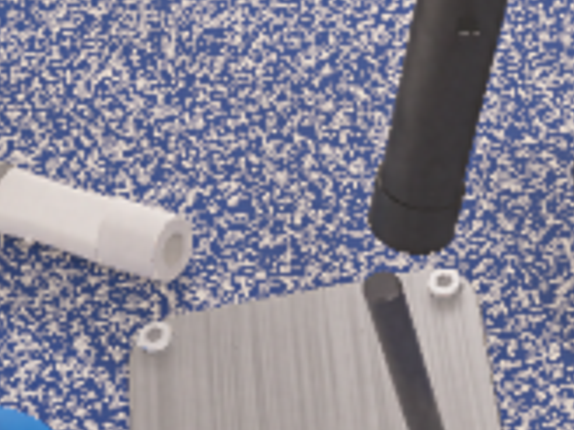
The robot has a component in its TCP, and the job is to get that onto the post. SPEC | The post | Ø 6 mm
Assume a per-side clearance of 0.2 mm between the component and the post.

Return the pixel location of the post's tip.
(381, 284)
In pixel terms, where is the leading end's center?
(411, 225)
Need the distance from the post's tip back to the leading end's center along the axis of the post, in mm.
10
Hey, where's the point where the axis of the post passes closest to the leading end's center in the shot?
(367, 240)
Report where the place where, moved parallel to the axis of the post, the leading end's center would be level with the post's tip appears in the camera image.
(423, 270)
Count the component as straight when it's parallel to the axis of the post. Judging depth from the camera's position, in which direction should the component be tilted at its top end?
Toward the camera's position
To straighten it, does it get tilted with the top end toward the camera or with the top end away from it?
Top toward
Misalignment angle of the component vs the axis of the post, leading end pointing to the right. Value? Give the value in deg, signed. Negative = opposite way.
-20.1
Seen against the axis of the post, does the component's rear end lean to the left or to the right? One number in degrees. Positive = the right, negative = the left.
+20.1
